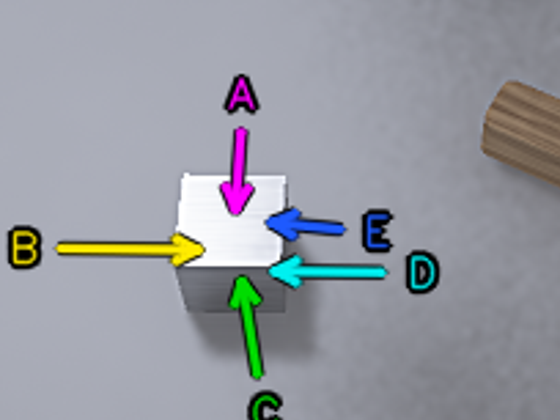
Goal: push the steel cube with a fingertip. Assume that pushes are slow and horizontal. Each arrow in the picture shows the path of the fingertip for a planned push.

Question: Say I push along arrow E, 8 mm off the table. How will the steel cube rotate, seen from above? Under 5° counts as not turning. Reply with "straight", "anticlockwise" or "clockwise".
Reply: anticlockwise
